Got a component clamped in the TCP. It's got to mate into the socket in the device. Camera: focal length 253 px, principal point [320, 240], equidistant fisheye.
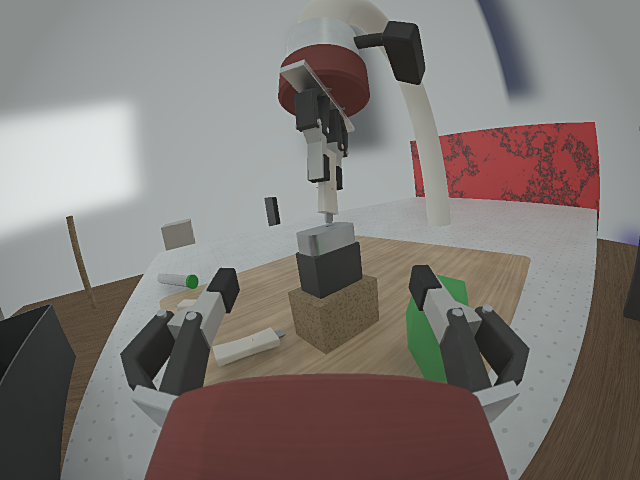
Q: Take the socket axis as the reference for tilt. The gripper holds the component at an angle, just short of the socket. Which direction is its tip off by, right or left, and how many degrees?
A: Left, 6 degrees
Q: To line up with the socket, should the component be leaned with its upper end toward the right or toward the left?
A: Its upper end should be leaned toward the left.
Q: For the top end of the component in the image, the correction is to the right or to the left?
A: left
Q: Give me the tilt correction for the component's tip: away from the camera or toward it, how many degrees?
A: Away from the camera, 17°
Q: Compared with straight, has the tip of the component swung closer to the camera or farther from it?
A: closer
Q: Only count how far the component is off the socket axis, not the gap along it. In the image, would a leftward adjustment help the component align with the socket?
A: No
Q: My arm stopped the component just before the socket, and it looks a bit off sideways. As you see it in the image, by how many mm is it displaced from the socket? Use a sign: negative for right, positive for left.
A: +1.3 mm
